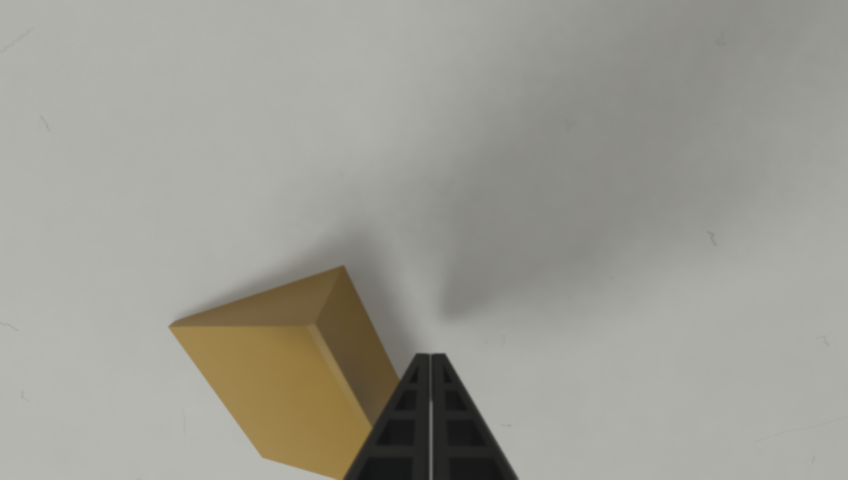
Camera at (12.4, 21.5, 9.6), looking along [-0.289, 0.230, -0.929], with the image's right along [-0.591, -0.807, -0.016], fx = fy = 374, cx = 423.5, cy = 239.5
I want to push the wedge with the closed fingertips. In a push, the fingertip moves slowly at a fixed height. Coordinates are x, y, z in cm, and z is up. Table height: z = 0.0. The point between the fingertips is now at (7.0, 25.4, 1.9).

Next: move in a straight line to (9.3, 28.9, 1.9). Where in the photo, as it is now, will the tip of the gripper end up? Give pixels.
(268, 375)

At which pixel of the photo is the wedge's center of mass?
(312, 384)

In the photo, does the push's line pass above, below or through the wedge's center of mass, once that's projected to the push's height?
Above it

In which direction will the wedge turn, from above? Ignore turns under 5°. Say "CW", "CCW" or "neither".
CCW

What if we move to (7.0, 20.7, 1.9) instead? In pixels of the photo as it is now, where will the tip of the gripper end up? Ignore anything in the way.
(595, 274)

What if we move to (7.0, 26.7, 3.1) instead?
(385, 433)
